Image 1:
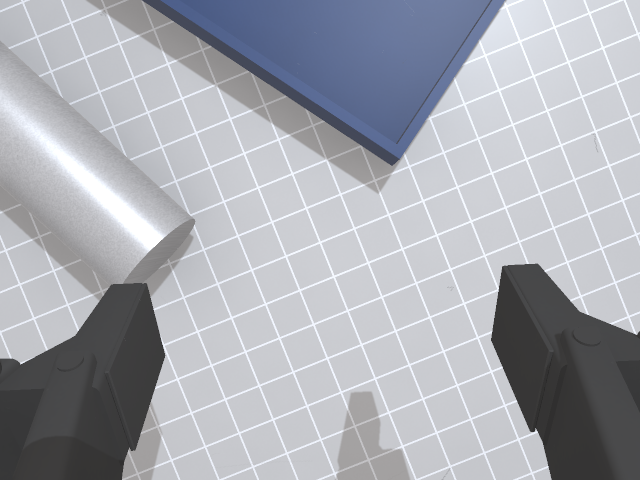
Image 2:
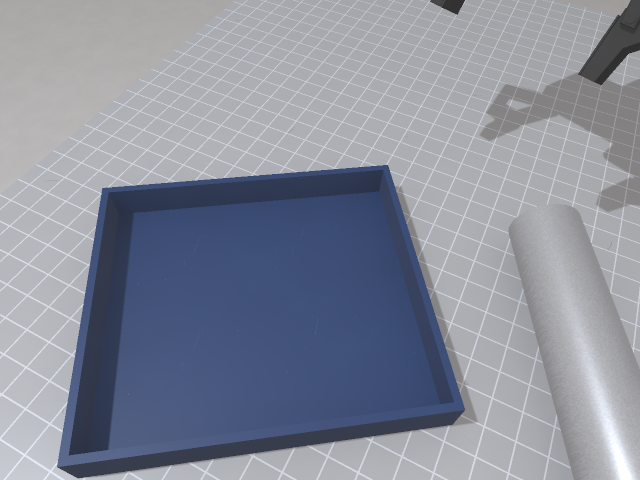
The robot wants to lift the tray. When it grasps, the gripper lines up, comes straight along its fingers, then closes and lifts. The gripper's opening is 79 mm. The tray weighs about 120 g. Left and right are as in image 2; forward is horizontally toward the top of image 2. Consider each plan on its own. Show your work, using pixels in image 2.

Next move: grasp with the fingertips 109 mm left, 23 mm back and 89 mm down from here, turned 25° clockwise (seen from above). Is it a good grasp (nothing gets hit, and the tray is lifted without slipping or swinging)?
Open fingertips: (282, 145) and (321, 234)
Their height above the table: 16 mm
Way in: clear.
The fingers overlap it by 13 mm from their tips.
Width at the pads: 9 mm
Once gripped, the pads press on it head-on.
Weight: about 120 g
Center of mass: (260, 299)
The pads can hold that.
Answer: Yes.

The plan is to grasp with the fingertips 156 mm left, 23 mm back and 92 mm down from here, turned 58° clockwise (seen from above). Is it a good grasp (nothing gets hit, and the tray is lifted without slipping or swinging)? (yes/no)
Open fingertips: (203, 237) and (246, 147)
Their height above the table: 12 mm
Way in: clear.
The fingers overlap it by 18 mm from their tips.
Width at the pads: 14 mm
Once gripped, the pads press on it head-on.
Weight: about 120 g
Center of mass: (260, 299)
The pads can hold that.
Answer: yes
